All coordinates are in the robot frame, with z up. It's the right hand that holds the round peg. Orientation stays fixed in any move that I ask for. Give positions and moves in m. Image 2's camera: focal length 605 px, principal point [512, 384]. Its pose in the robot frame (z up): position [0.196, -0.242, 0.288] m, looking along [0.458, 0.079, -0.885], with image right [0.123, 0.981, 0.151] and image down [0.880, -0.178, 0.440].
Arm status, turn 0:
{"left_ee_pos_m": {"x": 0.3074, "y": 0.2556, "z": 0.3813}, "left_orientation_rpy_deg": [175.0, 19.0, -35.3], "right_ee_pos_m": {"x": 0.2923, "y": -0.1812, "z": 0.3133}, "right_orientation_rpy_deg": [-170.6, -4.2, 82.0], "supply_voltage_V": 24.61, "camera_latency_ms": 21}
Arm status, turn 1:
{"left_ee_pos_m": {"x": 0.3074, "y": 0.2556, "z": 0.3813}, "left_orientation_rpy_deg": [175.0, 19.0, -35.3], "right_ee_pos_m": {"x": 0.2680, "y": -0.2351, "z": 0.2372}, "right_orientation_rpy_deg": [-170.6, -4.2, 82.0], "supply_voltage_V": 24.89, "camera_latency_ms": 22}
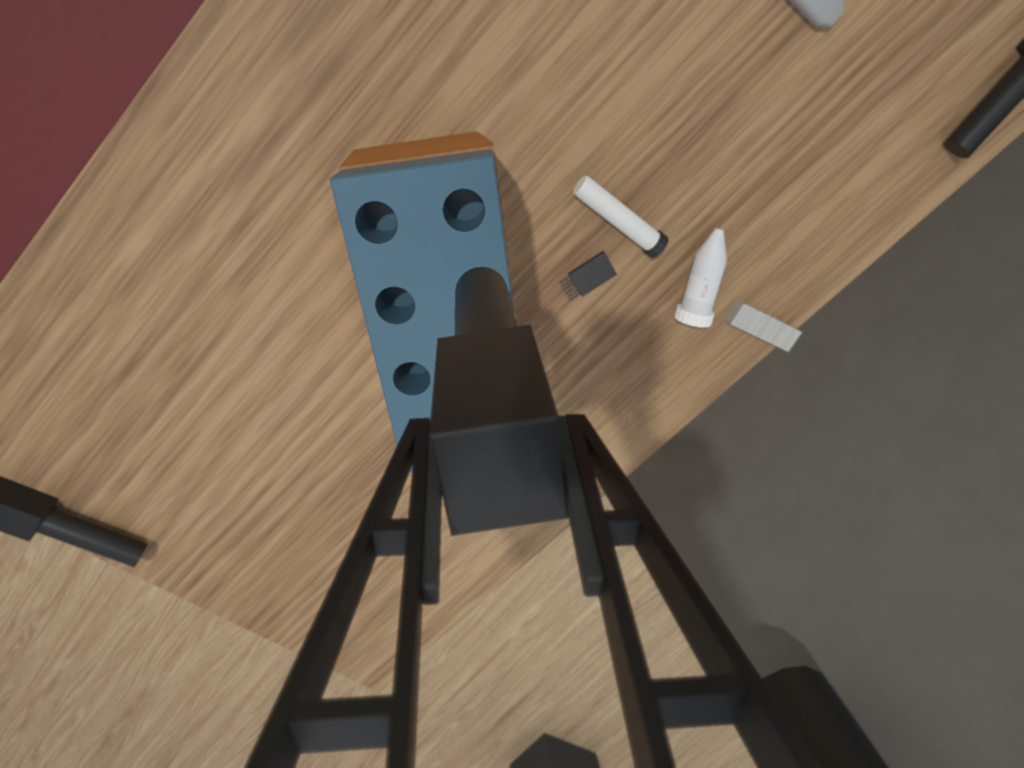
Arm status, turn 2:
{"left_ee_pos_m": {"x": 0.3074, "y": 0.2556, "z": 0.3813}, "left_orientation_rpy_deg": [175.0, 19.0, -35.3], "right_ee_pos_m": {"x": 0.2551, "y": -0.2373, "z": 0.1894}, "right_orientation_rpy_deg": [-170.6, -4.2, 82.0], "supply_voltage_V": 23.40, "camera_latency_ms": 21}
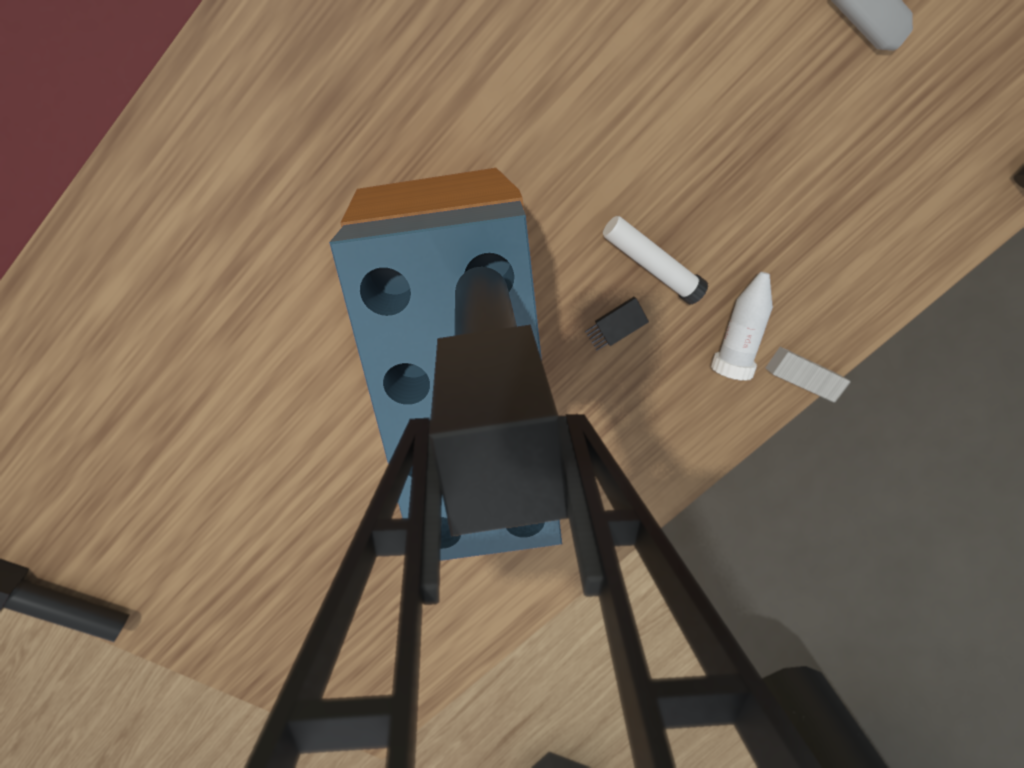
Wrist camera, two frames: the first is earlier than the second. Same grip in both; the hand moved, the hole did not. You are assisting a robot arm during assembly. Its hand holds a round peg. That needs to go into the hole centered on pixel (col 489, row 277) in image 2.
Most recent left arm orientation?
[175.0, 19.0, -35.3]

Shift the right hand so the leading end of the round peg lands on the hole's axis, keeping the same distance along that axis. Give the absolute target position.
{"x": 0.2548, "y": -0.2346, "z": 0.1896}

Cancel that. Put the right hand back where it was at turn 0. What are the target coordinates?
{"x": 0.2923, "y": -0.1812, "z": 0.3133}
